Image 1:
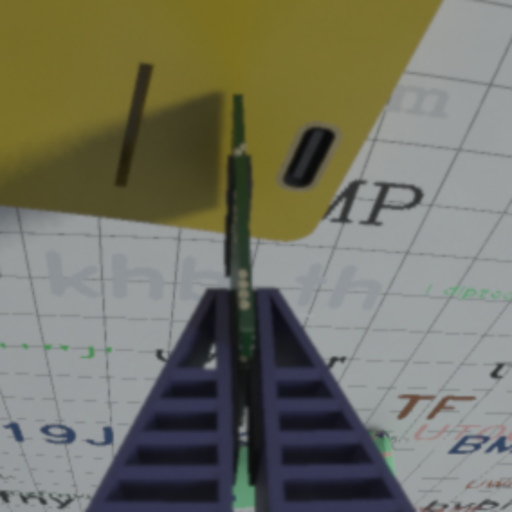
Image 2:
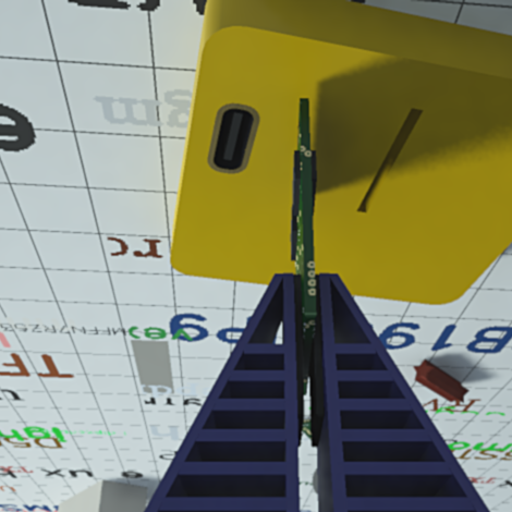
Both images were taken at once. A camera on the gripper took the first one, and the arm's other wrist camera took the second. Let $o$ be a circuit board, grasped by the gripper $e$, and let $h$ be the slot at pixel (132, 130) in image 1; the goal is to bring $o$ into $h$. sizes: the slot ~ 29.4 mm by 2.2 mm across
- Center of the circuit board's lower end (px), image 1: (234, 157)
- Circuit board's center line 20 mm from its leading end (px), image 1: (238, 253)
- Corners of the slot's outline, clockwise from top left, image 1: (139, 62), (154, 64), (126, 187), (114, 186)
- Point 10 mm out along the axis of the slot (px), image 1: (128, 175)
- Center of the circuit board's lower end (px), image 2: (300, 156)
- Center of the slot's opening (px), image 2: (386, 165)
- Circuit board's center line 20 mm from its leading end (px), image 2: (303, 244)
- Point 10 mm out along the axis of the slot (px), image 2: (391, 206)
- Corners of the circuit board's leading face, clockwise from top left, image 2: (299, 96), (308, 96), (302, 205), (294, 205)
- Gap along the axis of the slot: 2.0 mm
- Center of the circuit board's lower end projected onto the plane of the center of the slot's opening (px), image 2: (300, 148)
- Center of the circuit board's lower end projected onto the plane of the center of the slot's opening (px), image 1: (234, 148)
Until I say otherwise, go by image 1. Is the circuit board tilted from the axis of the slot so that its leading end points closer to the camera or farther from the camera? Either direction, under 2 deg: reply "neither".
neither
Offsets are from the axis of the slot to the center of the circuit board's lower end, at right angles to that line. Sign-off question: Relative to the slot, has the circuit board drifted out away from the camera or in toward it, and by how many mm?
Out away from the camera, 4.0 mm
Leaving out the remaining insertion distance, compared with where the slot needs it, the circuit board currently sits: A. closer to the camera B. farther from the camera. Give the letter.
B
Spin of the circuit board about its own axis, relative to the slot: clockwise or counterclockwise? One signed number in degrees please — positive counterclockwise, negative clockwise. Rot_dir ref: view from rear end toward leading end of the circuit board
13
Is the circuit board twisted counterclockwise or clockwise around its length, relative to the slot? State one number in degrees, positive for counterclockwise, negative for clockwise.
13
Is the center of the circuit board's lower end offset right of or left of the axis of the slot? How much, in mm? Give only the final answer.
17.2 mm right
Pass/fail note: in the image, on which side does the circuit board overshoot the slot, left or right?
Right
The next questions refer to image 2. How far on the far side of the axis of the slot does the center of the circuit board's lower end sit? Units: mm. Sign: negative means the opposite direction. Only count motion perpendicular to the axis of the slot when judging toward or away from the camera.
-7.0
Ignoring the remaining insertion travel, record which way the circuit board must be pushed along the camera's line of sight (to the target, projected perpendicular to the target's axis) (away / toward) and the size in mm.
Away, 7.0 mm
